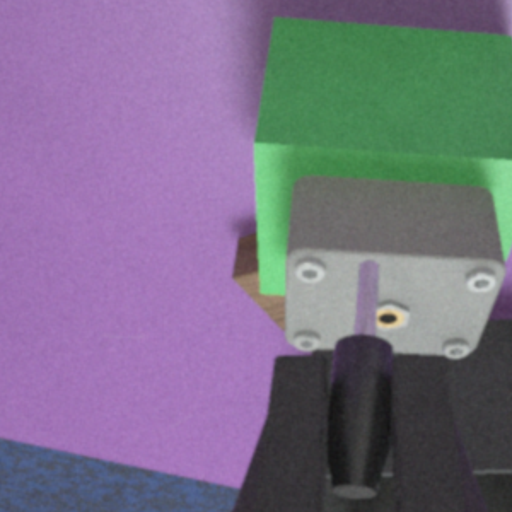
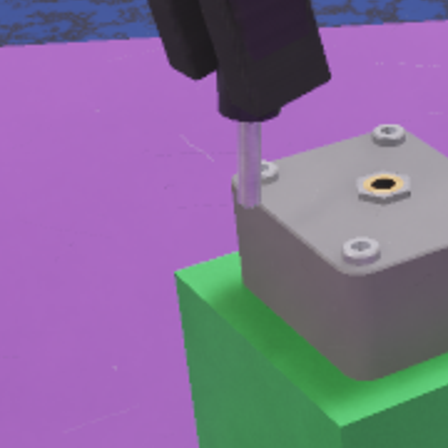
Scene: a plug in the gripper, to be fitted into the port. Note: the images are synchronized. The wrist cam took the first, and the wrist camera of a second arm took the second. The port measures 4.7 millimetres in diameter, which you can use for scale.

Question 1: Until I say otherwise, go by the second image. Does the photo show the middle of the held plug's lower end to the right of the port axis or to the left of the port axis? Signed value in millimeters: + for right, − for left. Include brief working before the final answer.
Tip at (249, 203), port at (383, 184)
Gap along the axis ≈ 8.5 mm
Pushed straight in, it lands at (254, 246)
Its miss has a component of 133.9 px left
Scale that way ≈ 5.59 px/mm
Offset = 133.9 / 5.59 = 24.0 mm
=> -24.0
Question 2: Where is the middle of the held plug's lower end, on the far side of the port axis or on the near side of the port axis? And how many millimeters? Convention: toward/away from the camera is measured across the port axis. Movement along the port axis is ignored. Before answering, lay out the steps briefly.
The second image: tip at (249, 203), port at (383, 184)
The first image: tip at (369, 263), port at (387, 318)
Let g be the gap along the axis, d the offset away from the second image's camera, and s the offset to the right in the second image
s ≈ -24.0 mm
In the second image it looks -2.2 mm out along the axis: 0.89 g + 0.46 d + 0.02 s = -2.2
In the first image it looks -3.2 mm across the axis (right is positive): 0.82 d - 0.57 s = -3.2
Solving: g = 8.7 mm, d = -20.6 mm
=> 20.6 mm to the near side
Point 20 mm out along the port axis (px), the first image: (389, 395)
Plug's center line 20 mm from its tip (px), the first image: (363, 358)
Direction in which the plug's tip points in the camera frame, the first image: [0.06, -0.80, 0.59]
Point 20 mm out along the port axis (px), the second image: (377, 86)
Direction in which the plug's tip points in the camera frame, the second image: [-0.12, 0.85, 0.51]
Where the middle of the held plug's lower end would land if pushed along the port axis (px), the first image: (369, 230)
